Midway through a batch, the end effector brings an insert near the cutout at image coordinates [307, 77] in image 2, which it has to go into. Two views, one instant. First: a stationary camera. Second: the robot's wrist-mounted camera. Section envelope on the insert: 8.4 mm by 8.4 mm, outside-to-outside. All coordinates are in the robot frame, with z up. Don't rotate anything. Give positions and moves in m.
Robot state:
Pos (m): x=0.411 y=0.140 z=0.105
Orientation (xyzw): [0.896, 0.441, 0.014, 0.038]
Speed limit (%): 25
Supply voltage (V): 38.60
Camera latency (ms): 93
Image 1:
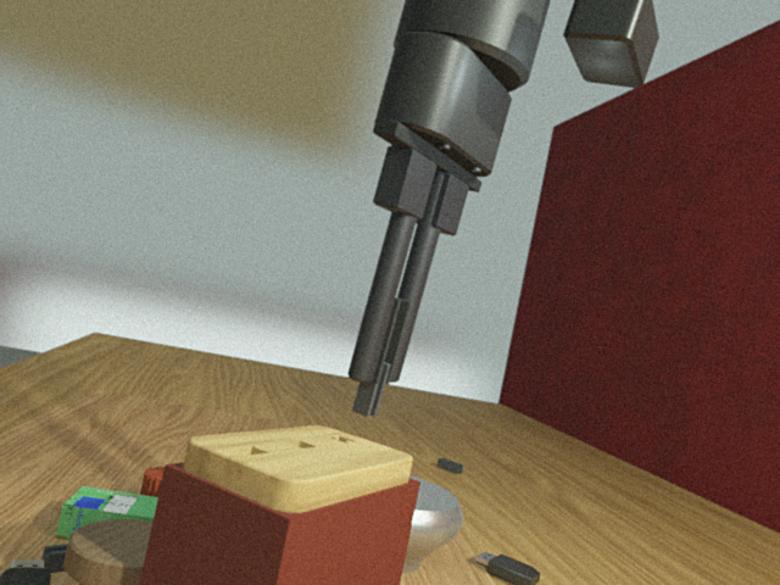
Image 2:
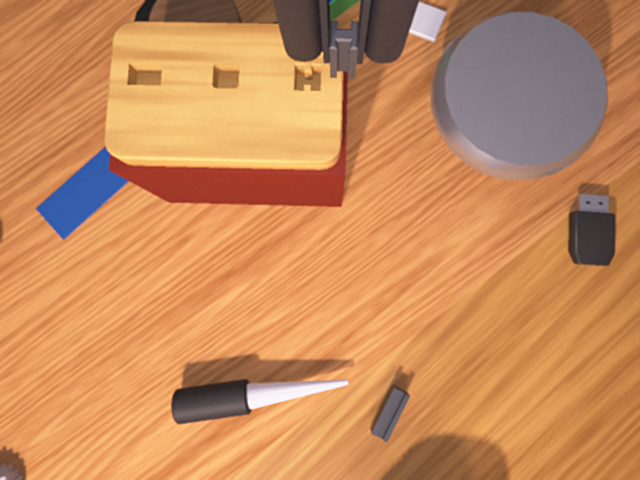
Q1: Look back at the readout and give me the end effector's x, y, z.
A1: x=0.411 y=0.140 z=0.105
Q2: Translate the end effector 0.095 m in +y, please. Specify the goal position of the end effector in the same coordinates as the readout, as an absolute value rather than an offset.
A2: x=0.411 y=0.235 z=0.105
